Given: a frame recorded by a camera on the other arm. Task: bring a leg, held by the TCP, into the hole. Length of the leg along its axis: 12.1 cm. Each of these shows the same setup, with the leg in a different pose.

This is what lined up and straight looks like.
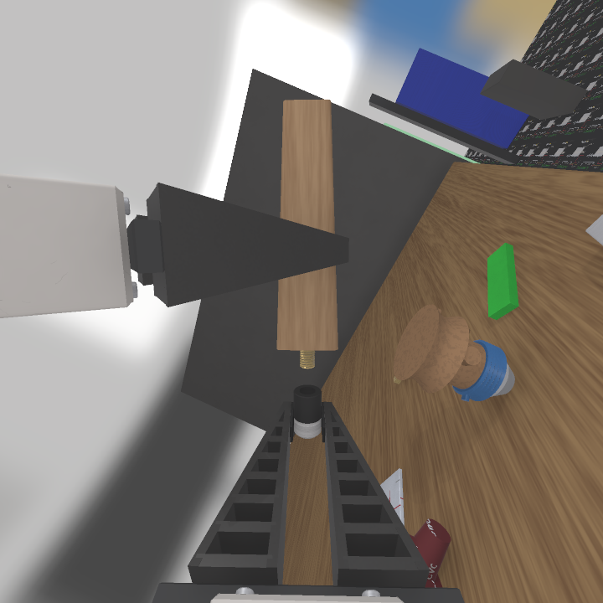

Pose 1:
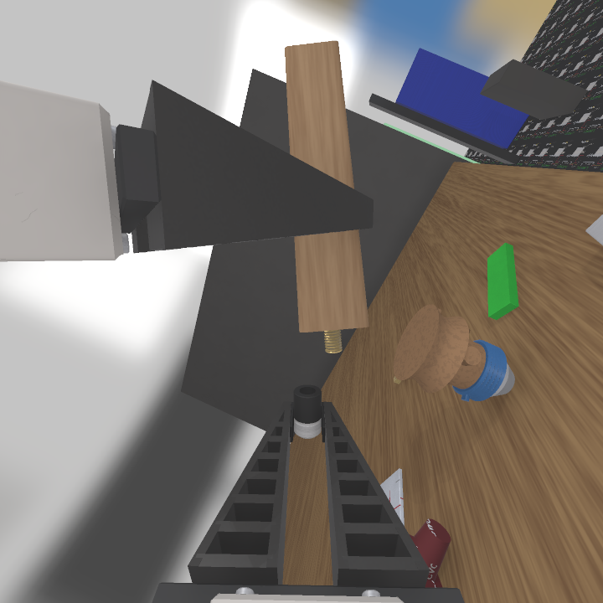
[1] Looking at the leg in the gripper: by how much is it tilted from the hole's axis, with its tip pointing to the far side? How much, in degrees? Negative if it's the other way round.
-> -1
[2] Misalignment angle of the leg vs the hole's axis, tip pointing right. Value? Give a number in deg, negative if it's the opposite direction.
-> 5
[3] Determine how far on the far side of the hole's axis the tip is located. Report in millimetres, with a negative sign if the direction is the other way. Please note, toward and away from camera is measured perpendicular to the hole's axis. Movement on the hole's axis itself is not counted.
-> -14
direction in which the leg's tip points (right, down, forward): [0.09, 0.99, 0.14]

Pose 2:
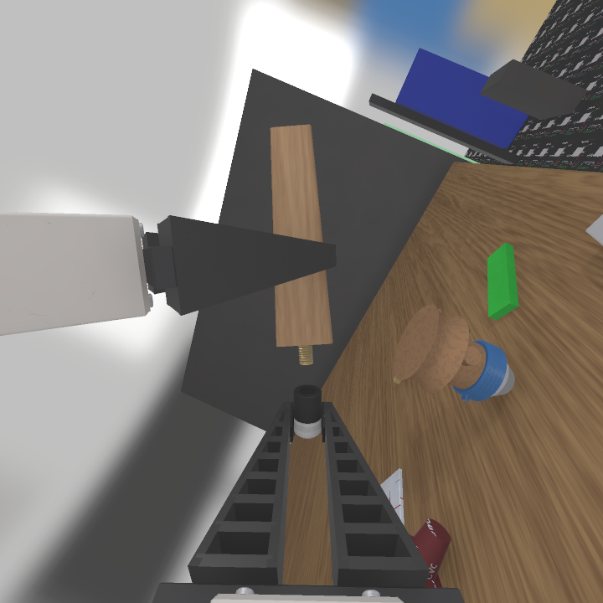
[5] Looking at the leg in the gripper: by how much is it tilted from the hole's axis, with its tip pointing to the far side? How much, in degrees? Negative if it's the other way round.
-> -5
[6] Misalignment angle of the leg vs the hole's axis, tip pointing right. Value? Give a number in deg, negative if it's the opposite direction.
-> 4
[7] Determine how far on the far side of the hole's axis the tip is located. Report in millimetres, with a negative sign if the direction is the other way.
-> 10
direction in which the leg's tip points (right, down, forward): [0.06, 0.99, 0.08]

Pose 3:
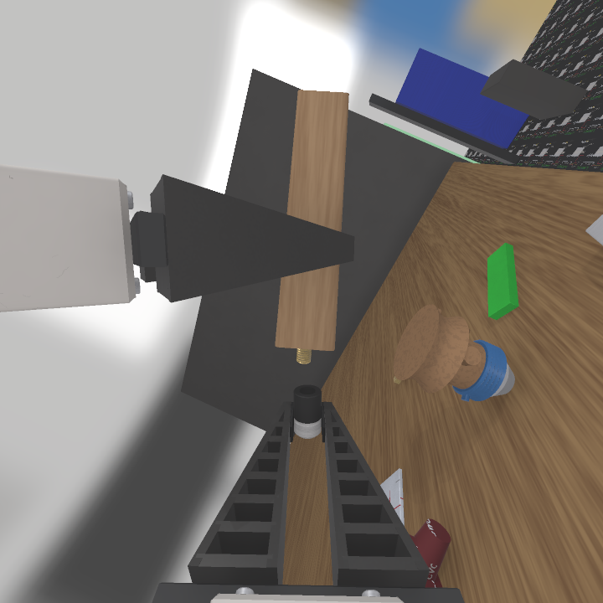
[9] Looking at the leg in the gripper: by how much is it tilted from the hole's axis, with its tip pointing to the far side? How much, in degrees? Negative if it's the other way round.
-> 6
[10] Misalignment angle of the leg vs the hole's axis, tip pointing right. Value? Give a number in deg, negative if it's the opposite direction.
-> -4
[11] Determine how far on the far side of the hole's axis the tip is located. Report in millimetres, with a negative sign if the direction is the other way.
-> 5
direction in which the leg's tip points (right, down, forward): [-0.06, 0.96, 0.26]

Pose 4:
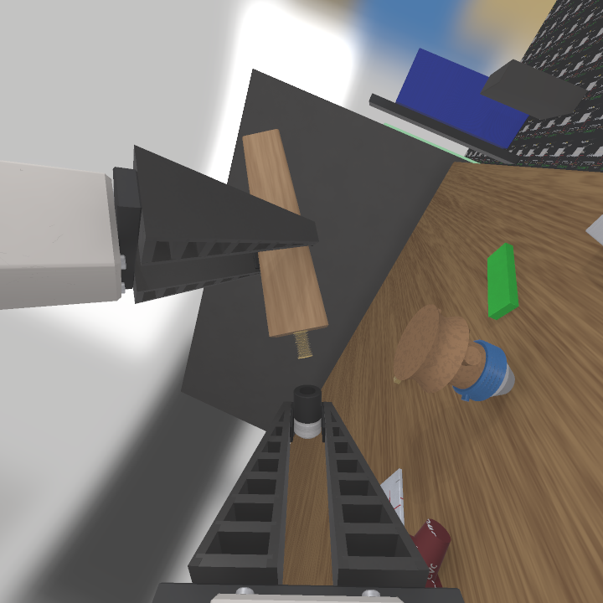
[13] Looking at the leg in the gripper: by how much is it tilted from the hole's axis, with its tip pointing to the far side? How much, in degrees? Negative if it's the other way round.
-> -17
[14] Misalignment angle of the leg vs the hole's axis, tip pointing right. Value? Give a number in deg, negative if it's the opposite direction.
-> 11
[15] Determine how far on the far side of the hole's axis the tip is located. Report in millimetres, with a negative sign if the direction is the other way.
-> -1
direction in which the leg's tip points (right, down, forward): [0.19, 0.97, -0.14]

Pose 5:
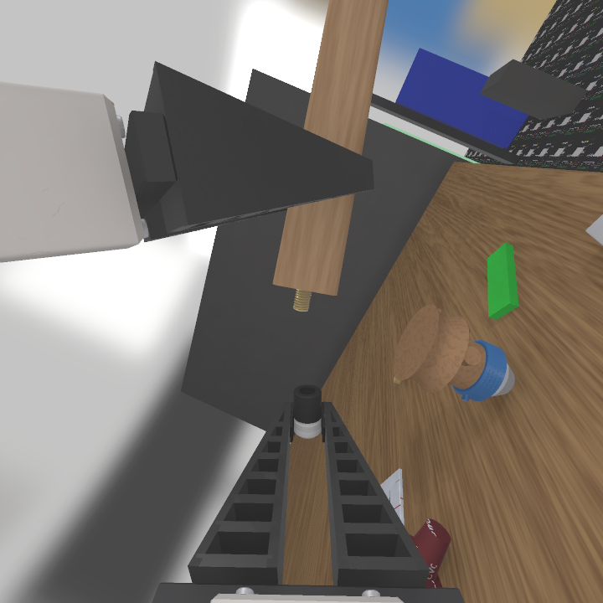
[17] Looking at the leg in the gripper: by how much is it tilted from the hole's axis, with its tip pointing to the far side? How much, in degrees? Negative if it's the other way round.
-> 8
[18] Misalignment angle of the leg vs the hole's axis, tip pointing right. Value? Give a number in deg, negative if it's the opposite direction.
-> -10
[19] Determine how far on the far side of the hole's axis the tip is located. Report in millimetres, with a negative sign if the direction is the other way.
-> -2
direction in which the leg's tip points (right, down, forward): [-0.18, 0.94, 0.28]

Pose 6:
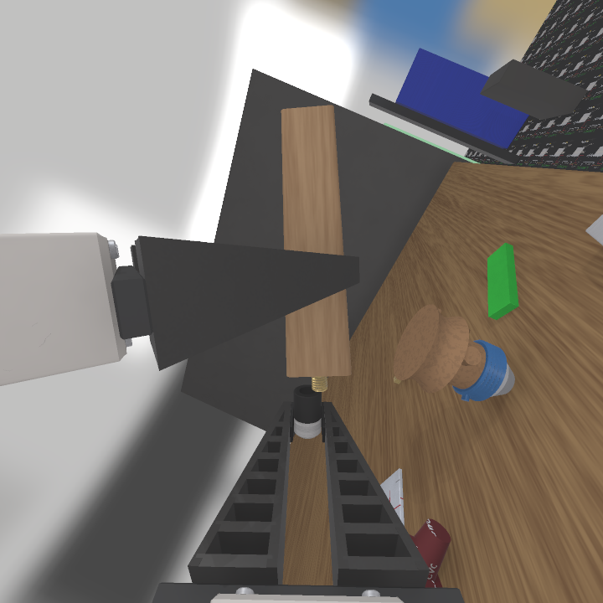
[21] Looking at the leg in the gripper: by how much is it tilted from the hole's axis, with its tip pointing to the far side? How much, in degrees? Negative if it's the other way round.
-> 2
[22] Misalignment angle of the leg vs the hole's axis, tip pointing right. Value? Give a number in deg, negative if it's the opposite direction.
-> 3
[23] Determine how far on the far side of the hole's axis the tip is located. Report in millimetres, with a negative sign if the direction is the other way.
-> -8
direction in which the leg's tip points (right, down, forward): [0.05, 0.98, 0.20]

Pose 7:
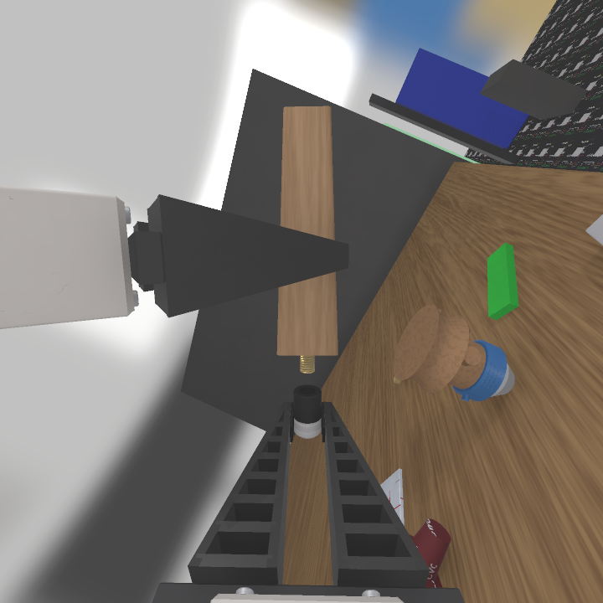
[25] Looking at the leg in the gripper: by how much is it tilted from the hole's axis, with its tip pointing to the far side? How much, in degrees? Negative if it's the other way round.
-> 0
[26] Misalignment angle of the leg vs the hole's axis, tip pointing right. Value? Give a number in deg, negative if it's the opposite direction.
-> 0
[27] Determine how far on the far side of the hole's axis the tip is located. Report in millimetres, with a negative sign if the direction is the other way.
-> 0
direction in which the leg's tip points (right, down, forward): [0.00, 0.99, 0.16]
